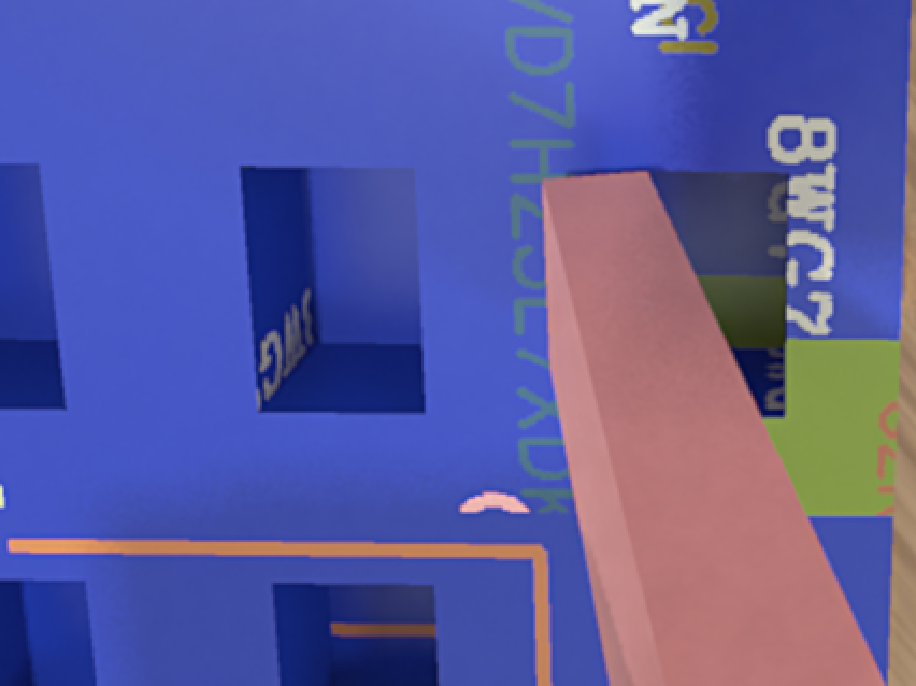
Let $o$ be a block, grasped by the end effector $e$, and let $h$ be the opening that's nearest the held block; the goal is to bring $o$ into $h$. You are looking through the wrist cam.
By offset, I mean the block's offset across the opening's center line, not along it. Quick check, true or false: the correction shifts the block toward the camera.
False
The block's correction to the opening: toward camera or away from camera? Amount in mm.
Away from camera, 3.0 mm.
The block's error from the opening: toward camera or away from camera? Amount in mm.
Toward camera, 3.0 mm.
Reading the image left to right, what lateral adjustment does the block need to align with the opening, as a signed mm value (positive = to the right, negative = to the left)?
+9.0 mm
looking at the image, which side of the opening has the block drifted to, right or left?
left
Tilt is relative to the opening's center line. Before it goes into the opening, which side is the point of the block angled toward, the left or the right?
It's angled toward the left.
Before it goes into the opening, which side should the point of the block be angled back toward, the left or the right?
It should be angled back toward the right.
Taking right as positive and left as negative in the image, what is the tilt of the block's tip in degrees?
-14°
